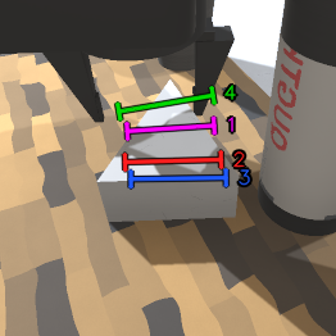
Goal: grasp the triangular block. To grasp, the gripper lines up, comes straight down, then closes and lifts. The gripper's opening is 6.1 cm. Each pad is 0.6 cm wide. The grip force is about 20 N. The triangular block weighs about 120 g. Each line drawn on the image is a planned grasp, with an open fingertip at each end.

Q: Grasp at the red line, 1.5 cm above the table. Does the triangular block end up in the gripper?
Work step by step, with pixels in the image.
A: Open fingertips: (125, 162) and (221, 159)
Way in: clear.
The fingers overlap it by 2.0 cm from their tips.
Width at the pads: 5.0 cm
Once gripped, the pads press on it about 20° from head-on.
Weight: about 120 g
Center of mass: (170, 160), 0.2 cm horizontally from the middle of where it's gripped
The pads can hold that.
Answer: Yes.
